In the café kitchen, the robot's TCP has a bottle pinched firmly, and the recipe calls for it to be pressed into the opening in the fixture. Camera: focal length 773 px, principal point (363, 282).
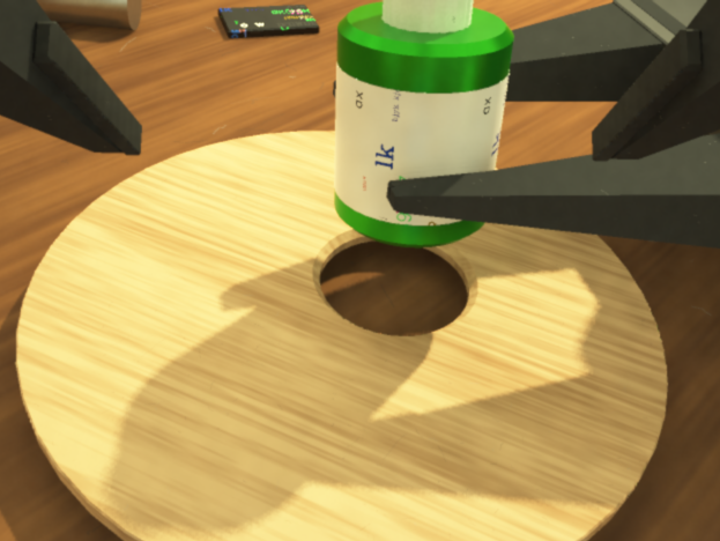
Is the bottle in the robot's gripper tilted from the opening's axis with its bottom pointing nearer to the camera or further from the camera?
nearer
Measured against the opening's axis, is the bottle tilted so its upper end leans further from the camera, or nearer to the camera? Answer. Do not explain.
further
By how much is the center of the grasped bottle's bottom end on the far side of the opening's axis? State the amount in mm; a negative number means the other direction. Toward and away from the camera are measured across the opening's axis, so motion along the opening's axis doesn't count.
0.7
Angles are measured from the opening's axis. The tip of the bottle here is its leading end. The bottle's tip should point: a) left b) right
a
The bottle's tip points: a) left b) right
b
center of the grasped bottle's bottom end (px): (410, 212)
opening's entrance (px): (395, 276)
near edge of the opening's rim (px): (386, 329)
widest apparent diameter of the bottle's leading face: 137 px
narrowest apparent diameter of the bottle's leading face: 66 px
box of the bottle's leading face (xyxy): [342, 181, 479, 247]
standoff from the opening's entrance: 21.3 mm
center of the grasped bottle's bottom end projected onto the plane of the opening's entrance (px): (400, 275)
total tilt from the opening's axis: 9°
